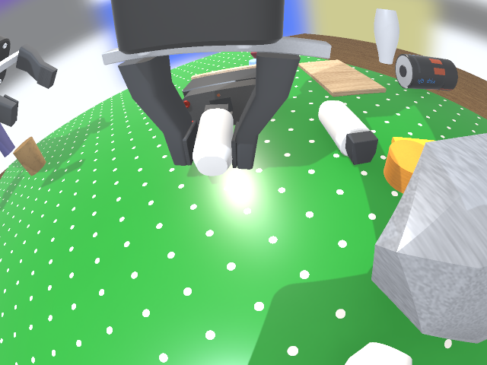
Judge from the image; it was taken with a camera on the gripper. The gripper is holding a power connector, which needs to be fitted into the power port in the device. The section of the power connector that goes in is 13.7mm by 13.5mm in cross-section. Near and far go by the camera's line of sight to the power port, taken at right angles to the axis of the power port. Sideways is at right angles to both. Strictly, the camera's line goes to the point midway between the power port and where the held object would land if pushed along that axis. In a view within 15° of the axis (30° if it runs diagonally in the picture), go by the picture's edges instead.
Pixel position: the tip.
(217, 113)
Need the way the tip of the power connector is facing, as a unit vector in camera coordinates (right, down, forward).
[-0.04, -0.72, 0.69]
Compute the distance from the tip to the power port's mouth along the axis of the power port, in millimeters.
9.2 mm
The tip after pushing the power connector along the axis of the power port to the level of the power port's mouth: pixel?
(220, 107)
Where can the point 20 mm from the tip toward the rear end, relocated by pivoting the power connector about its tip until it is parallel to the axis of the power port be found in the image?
(210, 130)
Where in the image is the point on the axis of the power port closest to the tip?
(219, 114)
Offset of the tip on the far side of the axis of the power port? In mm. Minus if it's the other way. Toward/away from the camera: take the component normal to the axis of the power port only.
-0.2
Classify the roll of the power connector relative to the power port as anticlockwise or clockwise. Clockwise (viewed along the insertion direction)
Clockwise
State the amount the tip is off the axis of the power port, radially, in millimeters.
1.4 mm
